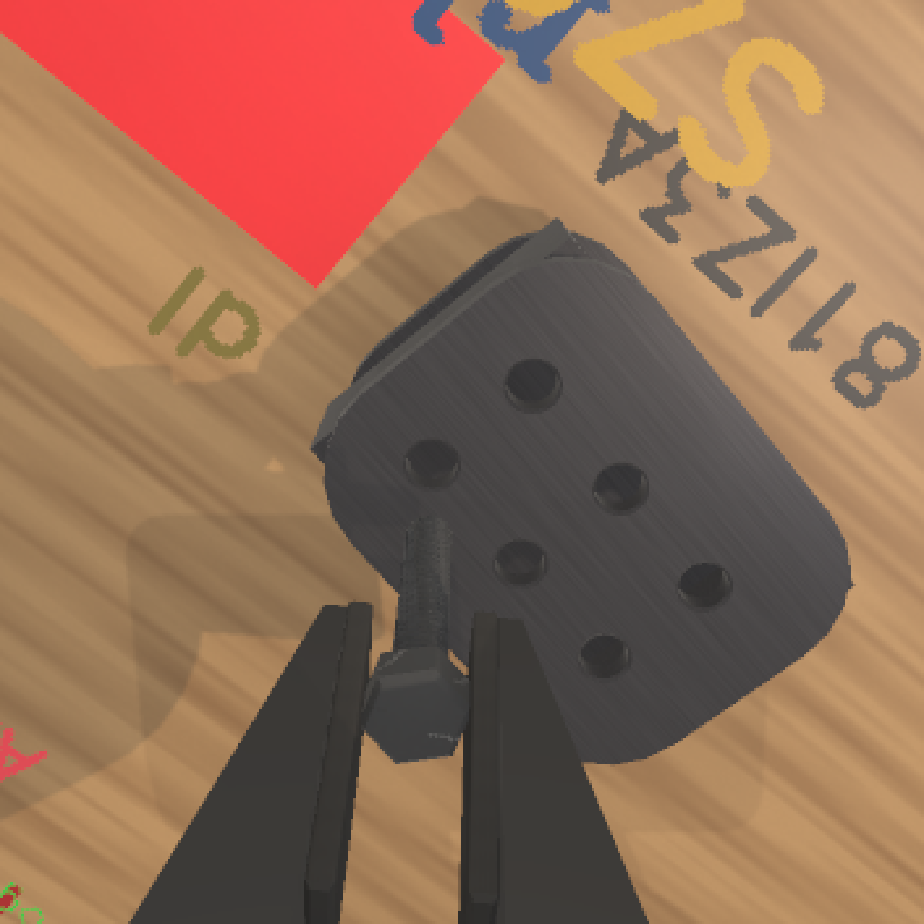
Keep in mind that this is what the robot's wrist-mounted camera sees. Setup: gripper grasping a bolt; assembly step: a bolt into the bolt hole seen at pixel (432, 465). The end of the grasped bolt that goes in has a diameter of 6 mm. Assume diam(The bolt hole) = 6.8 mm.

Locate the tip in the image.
[428, 535]
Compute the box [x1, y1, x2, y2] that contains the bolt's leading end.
[406, 514, 451, 556]
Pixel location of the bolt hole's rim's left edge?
[406, 463]
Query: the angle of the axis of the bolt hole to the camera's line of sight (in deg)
21
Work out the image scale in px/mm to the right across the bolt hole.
7.4
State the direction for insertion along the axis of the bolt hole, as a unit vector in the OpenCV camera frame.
[0.02, -0.25, 0.97]
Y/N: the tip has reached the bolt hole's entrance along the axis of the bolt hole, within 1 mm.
no
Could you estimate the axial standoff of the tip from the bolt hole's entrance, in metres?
0.0079
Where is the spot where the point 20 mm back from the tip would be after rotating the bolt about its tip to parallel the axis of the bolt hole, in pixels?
[422, 614]
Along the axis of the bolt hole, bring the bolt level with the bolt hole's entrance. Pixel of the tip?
[430, 510]
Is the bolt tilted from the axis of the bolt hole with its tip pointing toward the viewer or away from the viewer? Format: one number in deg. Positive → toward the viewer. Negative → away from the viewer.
0
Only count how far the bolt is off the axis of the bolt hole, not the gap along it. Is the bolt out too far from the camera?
Yes
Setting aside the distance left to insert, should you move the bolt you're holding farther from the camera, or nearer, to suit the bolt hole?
Nearer
